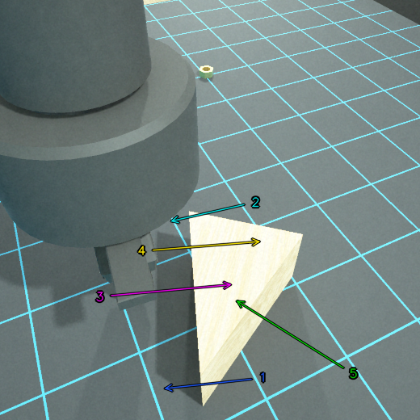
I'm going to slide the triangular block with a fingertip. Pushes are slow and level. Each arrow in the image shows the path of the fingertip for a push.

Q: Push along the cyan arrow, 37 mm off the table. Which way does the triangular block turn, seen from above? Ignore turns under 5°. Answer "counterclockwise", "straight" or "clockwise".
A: counterclockwise
